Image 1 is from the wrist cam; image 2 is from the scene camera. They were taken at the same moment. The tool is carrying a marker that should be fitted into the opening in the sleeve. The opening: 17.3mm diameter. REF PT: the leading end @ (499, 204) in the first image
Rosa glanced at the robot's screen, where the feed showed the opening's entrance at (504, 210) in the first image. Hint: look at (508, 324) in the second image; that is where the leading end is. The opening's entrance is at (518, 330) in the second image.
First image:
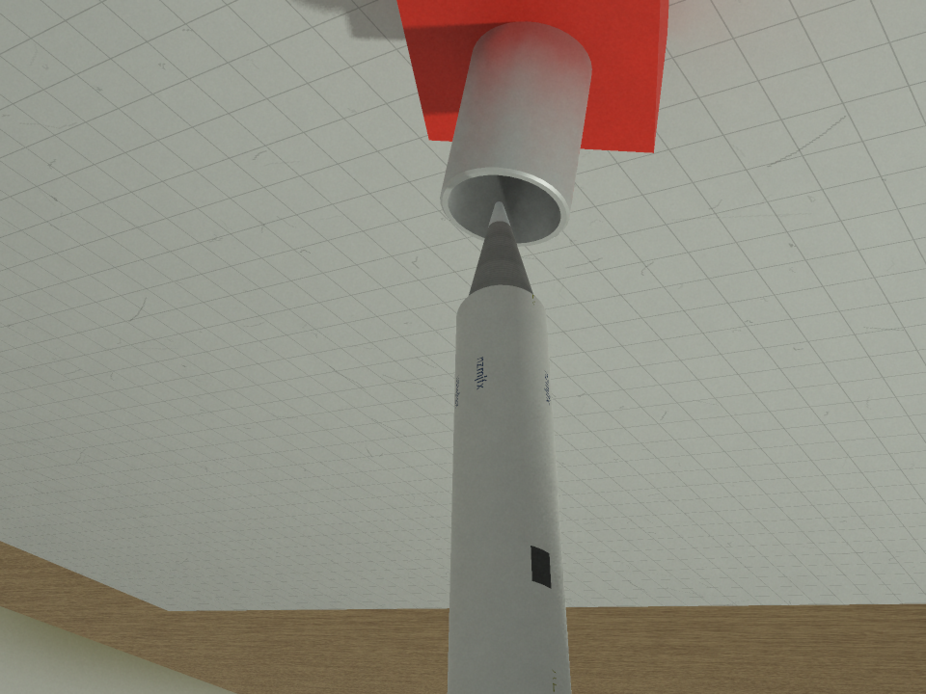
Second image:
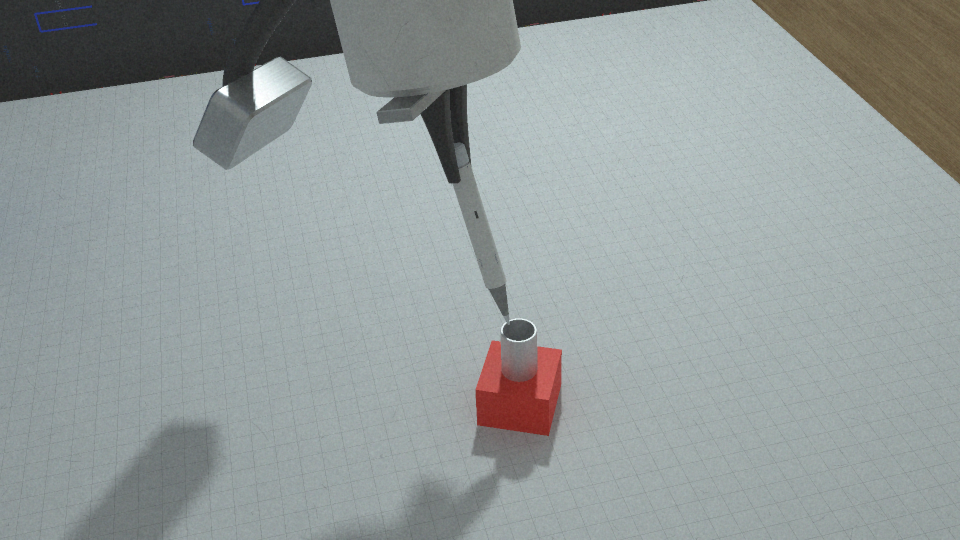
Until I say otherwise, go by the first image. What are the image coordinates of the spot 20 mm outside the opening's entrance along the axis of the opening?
(482, 324)
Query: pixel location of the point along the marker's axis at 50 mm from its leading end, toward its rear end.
(504, 466)
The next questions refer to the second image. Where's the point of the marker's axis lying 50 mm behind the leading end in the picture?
(482, 241)
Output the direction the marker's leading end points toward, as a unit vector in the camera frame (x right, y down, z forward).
[0.28, 0.88, 0.37]
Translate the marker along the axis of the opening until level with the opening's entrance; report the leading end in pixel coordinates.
(509, 328)
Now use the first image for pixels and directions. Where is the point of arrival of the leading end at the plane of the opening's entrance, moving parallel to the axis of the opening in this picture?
(502, 189)
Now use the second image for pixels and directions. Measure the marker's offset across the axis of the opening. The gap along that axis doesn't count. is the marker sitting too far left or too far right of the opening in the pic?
too far left
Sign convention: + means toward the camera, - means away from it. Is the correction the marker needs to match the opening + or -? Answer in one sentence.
The correction is +.
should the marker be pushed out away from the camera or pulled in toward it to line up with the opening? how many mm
pulled in toward the camera, 1 mm
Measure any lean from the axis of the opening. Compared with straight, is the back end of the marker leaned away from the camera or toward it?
Away from the camera
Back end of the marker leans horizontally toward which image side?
Left
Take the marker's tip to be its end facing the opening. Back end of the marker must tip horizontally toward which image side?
Right
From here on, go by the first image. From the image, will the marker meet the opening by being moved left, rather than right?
No
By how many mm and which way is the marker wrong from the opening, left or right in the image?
1 mm left
